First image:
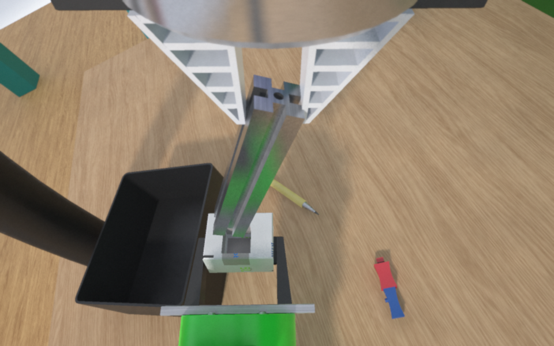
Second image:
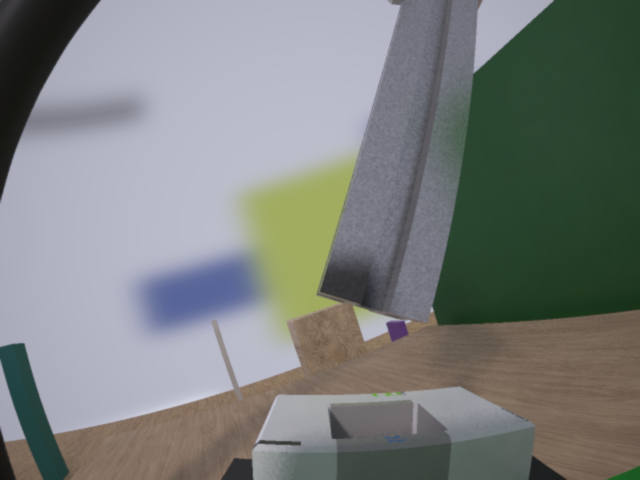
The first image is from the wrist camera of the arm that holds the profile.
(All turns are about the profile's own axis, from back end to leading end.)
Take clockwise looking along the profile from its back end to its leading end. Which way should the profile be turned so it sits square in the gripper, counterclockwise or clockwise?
Clockwise
